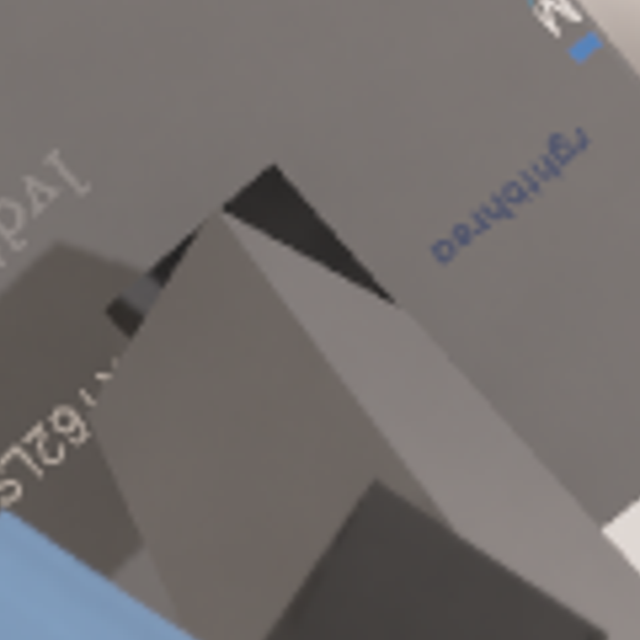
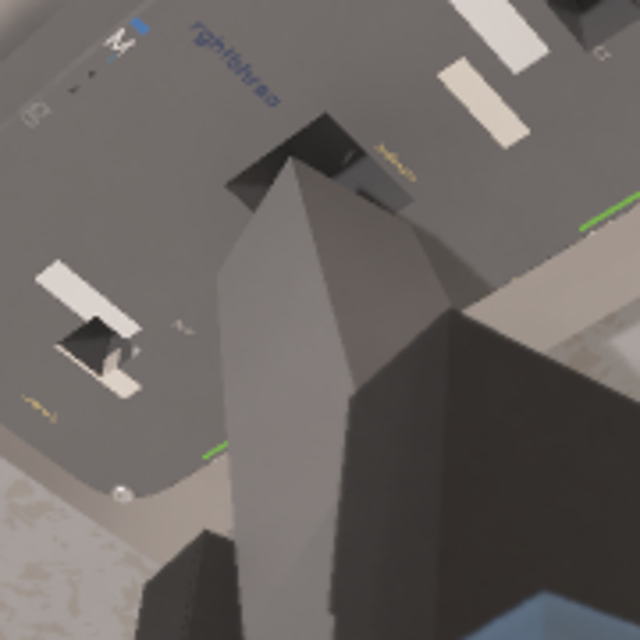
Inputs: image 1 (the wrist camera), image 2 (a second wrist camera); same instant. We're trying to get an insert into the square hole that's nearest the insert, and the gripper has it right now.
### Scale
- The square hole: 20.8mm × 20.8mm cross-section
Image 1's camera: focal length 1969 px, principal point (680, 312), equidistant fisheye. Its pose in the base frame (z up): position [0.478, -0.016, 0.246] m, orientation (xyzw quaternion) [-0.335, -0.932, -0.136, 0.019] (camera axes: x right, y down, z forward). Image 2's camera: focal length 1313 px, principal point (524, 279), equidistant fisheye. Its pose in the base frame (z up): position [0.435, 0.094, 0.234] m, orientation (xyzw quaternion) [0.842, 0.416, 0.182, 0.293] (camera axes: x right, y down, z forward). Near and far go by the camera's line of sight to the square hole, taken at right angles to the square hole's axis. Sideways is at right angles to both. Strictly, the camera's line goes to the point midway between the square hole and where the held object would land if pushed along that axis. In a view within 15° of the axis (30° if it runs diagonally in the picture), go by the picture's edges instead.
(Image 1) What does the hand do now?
Swing the insert's back end 21 deg to the left and 2 deg nearer to the camera, pivoting on its tip. Roll it 16 deg clockwise, as seen from its back end. Then guide it straight in.
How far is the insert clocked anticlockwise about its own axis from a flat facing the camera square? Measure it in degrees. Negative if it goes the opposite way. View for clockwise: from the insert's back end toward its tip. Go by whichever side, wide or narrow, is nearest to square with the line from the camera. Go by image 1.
+27
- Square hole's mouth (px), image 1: (262, 322)
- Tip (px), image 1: (249, 363)
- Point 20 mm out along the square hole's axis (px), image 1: (243, 383)
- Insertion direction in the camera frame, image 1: [-0.13, -0.24, 0.96]
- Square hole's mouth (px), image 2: (319, 192)
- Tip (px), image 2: (313, 249)
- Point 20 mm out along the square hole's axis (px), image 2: (311, 277)
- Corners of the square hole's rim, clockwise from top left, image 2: (223, 185), (325, 111), (415, 200), (314, 267)
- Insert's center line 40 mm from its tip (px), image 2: (344, 362)
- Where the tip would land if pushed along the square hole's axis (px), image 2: (319, 192)
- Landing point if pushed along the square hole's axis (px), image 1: (262, 322)
